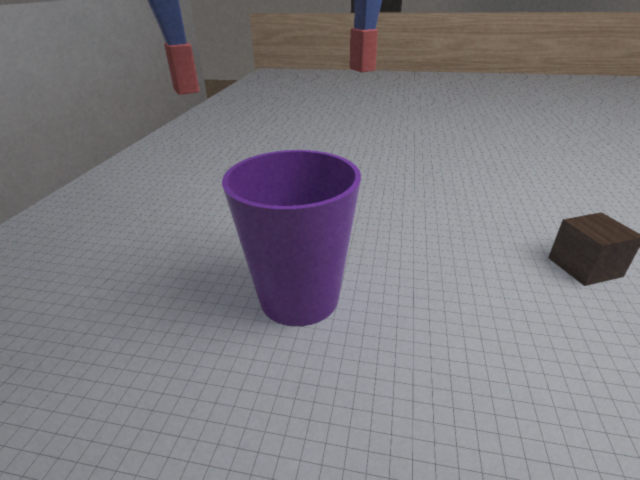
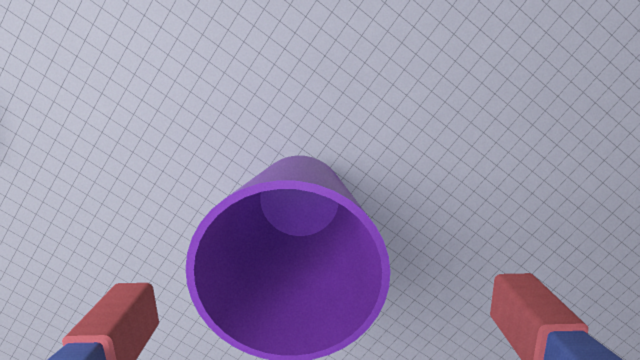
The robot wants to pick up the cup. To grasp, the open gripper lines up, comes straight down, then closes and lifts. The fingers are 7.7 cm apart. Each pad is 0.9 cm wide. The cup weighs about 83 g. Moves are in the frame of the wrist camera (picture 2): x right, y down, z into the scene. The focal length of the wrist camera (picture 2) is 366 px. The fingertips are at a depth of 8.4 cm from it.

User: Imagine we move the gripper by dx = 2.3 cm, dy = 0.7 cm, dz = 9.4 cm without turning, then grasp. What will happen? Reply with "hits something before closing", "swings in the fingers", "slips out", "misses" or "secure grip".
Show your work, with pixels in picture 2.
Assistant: Open fingertips: [290, 253] and [448, 249]
Their height above the table: 8.0 cm
Way in: clear.
The fingers overlap it by 2.3 cm from their tips.
Width at the pads: 0.5 cm
Once gripped, the pads press on it about 10° from head-on.
Weight: about 83 g
Center of mass: [295, 226], 4.0 cm horizontally from the middle of where it's gripped
The pads can hold that.
Answer: secure grip

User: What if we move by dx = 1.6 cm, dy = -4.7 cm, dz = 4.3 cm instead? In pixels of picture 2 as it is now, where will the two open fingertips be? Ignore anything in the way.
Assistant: [257, 125] and [479, 120]

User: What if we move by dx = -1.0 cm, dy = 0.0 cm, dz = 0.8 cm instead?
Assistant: [132, 293] and [438, 286]
